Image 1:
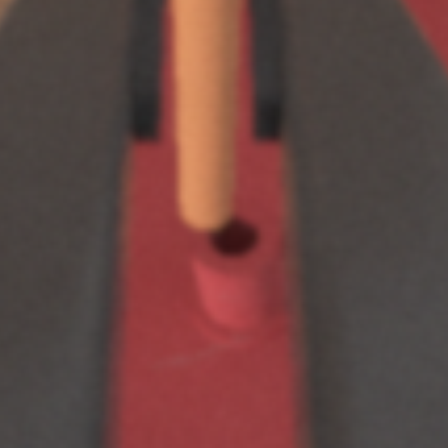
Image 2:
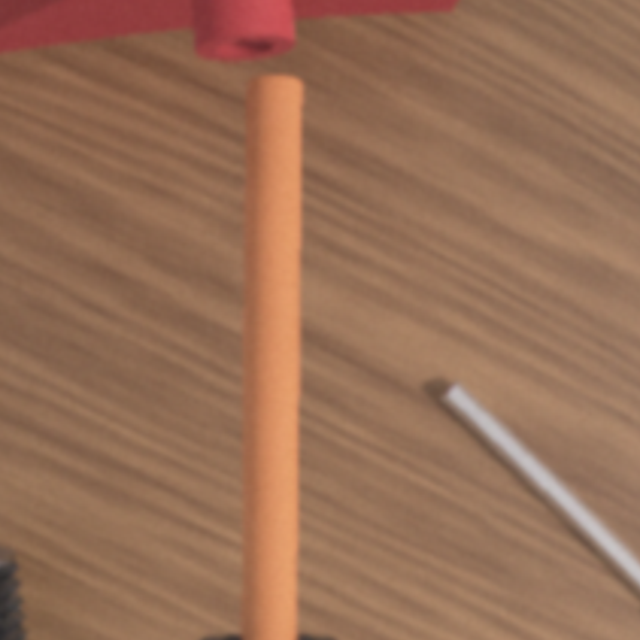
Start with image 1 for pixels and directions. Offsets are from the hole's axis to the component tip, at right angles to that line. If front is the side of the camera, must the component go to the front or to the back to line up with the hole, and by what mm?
To the front, 3 mm.
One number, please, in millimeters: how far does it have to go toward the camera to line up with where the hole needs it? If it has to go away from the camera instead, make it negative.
+3 mm
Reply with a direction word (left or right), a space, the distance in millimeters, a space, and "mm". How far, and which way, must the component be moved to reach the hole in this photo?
right 3 mm
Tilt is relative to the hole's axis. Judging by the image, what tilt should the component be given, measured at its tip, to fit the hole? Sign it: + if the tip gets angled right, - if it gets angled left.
5°
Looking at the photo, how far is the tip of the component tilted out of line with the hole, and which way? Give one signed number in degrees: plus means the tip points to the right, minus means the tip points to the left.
-5°
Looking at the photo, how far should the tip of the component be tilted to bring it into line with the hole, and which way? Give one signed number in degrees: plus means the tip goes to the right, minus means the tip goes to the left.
5°
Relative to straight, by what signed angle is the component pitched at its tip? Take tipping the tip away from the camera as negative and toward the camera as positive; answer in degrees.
-4°
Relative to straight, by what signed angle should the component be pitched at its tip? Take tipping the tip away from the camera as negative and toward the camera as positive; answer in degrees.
+4°
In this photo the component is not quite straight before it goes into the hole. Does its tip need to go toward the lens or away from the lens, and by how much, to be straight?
Toward the lens, 4°
